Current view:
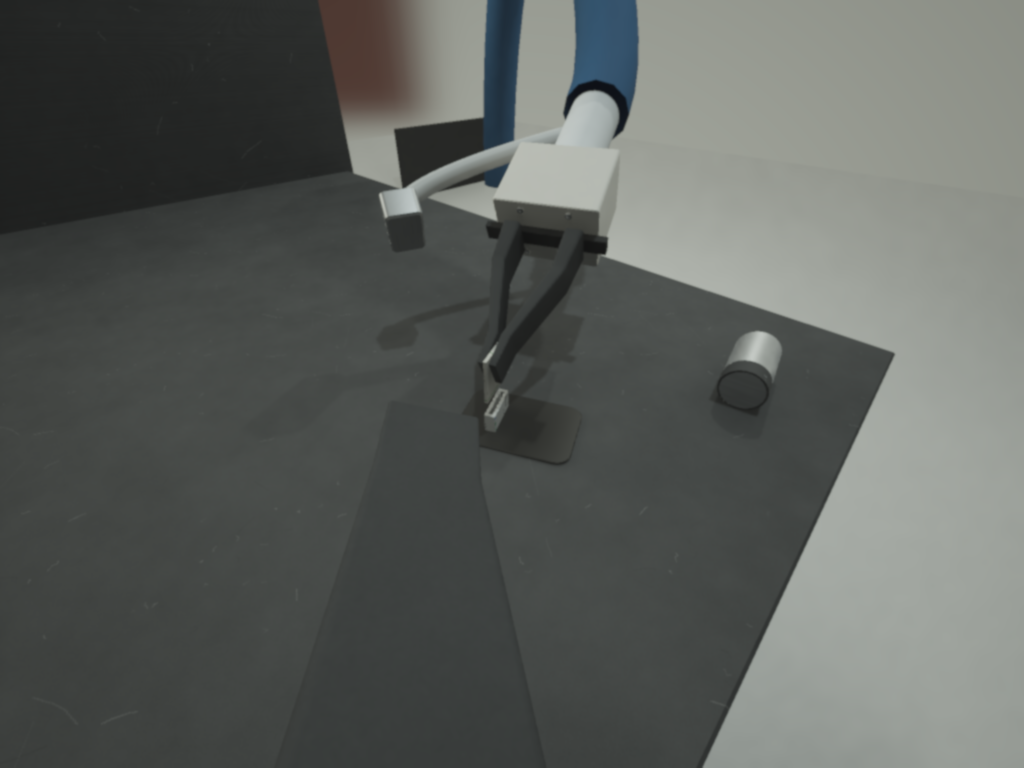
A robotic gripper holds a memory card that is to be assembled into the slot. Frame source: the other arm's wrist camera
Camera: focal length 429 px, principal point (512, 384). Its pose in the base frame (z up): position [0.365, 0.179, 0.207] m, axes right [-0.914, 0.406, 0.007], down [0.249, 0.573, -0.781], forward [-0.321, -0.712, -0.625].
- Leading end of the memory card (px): (493, 391)
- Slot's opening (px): (496, 402)
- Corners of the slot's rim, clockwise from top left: (500, 390), (504, 391), (492, 414), (488, 413)
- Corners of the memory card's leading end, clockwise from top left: (499, 380), (502, 381), (487, 403), (484, 402)
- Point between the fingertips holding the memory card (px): (490, 373)
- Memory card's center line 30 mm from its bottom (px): (492, 353)
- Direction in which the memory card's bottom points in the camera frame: [-0.01, 0.77, 0.64]
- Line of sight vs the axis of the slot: 49°
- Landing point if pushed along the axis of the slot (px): (494, 408)
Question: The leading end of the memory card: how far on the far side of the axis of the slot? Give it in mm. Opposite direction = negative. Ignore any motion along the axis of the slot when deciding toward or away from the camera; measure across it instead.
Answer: -6.7
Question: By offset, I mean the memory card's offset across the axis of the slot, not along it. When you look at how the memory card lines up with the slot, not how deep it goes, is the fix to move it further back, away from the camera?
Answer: Yes
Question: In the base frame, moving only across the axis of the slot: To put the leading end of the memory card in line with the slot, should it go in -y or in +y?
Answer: -y
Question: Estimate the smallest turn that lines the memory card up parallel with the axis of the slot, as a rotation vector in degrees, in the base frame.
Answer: [1, 0, 0]
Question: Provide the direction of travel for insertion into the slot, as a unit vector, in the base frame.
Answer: [0.00, 0.00, -1.00]
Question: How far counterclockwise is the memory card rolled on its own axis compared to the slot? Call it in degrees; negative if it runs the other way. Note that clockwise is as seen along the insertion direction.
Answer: -3
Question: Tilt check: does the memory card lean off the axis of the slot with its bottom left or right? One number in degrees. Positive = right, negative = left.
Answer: 0
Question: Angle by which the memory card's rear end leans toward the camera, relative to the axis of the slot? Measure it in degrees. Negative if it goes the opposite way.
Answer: 1
